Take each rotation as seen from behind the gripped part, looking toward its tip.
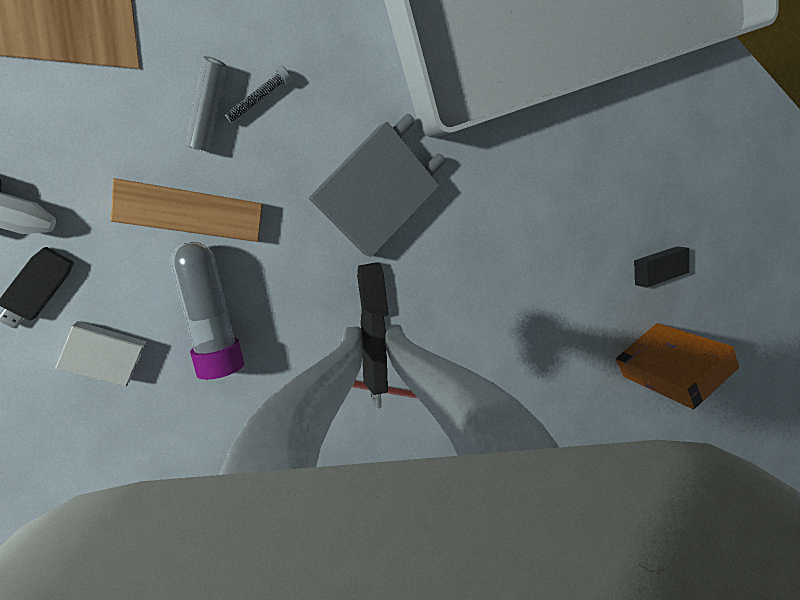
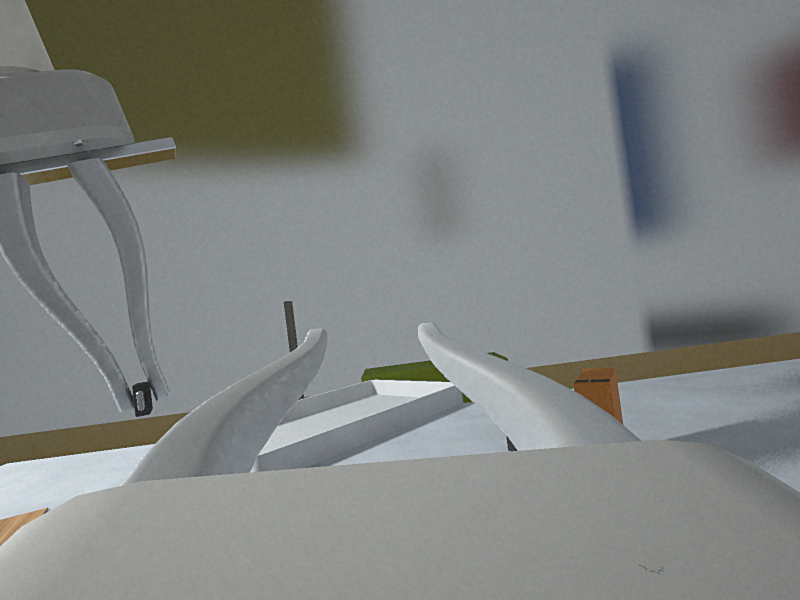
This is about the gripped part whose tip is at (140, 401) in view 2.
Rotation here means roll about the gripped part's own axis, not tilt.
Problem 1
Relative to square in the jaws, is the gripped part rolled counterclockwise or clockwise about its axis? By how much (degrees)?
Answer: counterclockwise, 14°

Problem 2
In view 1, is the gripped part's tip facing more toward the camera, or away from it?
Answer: away
